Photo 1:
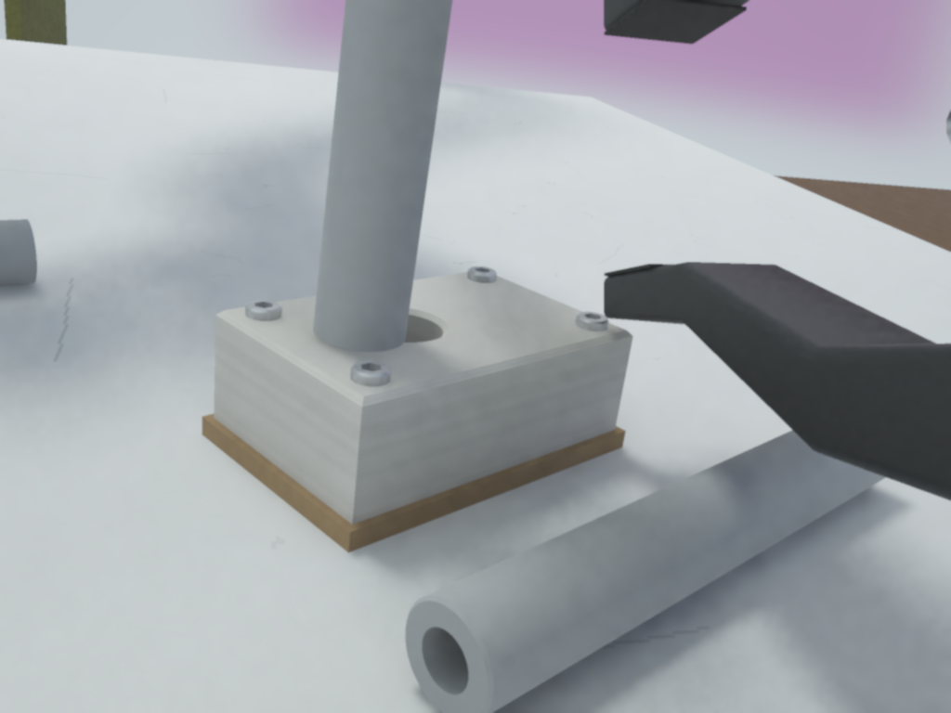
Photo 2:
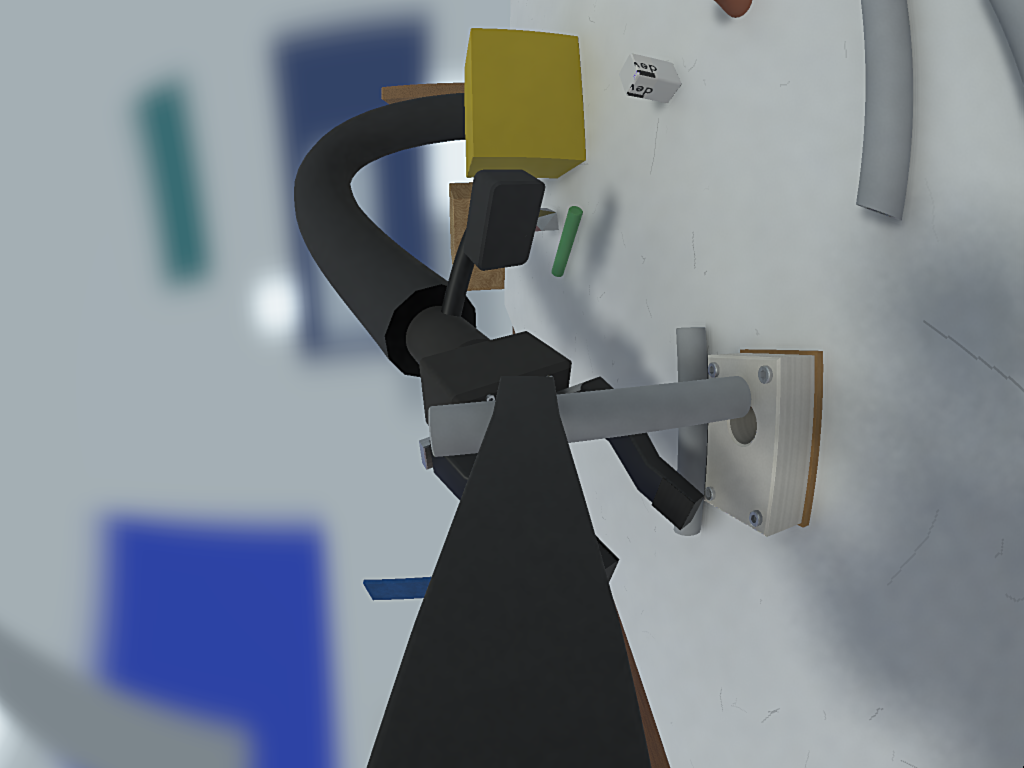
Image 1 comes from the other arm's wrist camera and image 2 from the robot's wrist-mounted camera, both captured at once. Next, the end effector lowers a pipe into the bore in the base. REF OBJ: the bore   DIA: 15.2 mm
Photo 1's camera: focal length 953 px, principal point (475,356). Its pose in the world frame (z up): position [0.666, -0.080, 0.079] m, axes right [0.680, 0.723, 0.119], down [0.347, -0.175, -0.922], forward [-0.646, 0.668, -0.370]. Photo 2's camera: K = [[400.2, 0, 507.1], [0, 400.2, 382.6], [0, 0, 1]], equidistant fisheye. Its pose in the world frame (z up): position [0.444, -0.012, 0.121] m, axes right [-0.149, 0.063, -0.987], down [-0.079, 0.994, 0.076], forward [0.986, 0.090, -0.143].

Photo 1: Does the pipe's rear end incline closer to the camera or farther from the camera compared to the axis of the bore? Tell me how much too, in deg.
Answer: closer, 1°

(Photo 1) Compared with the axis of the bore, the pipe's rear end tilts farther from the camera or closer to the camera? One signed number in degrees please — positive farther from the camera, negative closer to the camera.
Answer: -1

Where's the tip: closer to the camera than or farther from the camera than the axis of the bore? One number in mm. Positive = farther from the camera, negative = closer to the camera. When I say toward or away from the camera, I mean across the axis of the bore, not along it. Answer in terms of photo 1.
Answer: -7.1

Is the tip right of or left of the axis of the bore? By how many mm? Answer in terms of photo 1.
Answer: left, 6.2 mm

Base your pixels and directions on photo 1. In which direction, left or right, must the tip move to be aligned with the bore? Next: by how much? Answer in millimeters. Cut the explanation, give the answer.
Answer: right, 6.2 mm

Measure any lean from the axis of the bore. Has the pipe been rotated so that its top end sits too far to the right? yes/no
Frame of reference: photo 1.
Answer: yes
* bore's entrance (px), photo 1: (398,323)
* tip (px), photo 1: (359,332)
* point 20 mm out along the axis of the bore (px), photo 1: (409,206)
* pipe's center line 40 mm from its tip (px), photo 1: (390,76)
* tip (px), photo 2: (738,396)
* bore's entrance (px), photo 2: (741,423)
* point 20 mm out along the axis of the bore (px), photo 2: (697,430)
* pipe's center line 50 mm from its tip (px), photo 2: (610,413)
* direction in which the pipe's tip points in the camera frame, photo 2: [0.99, -0.09, 0.10]
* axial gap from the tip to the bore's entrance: 0.5 mm
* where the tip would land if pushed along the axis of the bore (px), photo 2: (739,396)
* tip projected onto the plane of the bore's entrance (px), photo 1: (359,335)

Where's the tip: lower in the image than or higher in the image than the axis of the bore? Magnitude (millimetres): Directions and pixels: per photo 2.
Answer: higher, 9.4 mm

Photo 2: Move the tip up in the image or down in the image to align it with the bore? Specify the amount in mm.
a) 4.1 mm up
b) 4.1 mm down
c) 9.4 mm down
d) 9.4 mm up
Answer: c
